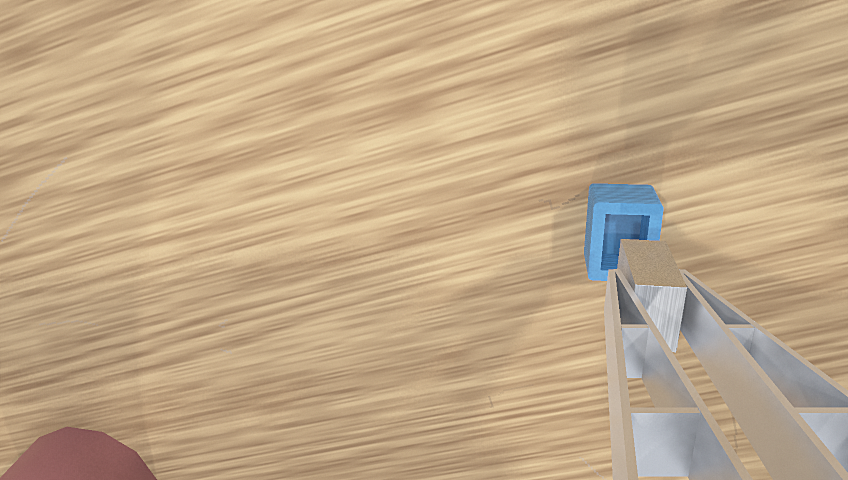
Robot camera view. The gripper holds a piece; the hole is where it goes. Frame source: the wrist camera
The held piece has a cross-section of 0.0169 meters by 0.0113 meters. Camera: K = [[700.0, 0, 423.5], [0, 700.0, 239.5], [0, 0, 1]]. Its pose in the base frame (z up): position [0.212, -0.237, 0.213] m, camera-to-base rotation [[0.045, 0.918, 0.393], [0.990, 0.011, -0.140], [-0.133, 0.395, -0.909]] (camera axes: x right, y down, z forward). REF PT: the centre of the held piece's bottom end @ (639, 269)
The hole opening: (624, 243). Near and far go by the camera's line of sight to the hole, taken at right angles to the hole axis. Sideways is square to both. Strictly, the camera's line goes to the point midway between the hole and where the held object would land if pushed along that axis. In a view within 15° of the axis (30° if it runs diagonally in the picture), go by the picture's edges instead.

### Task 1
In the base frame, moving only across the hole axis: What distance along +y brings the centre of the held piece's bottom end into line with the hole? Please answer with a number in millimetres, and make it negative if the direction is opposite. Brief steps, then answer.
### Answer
Move right ≈ -1.5 mm, along [-0.34, 0.94, 0.00]
Move farther from the camera ≈ 3.1 mm, along [0.94, 0.34, 0.00]
y: -1.5 × 0.94 + 3.1 × 0.34 = -0.4 mm
Answer: -0.4
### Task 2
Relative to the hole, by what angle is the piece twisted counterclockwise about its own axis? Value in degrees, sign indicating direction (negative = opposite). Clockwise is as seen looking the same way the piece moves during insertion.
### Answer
-1
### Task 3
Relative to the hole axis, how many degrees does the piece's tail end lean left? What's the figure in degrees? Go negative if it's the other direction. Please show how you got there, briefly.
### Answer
Tip at (639, 269)
20 mm back along its center line: (651, 306)
If it were straight, that would be at (651, 306)
The difference has a component of 0.1 px right
At about 4.41 px/mm, that's 0.1 / 4.41 = 0.0 mm
Its tail end leans asin(0.0 / 20) = 0° that way
Answer: 0
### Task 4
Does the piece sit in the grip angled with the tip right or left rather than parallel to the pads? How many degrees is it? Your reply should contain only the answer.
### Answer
right, 8 deg
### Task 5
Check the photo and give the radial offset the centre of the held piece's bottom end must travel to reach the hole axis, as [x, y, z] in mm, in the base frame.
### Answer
[3.5, -0.4, 0.0]
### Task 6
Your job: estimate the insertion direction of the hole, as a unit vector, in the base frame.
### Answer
[0.00, 0.00, -1.00]
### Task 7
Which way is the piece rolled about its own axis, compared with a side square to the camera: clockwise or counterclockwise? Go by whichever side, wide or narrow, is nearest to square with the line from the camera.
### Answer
clockwise
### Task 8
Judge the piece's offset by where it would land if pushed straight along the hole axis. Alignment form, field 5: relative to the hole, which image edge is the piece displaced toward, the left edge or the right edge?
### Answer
Right edge
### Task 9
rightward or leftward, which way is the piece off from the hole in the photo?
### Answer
rightward
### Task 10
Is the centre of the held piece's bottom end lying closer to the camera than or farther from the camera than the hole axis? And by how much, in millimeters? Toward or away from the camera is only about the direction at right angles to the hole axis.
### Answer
closer, 3.1 mm
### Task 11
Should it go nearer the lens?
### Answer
No
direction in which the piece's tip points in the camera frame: [0.13, -0.40, 0.91]
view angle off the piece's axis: 27 deg
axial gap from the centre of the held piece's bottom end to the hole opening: 24.9 mm
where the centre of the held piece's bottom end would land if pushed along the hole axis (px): (626, 232)
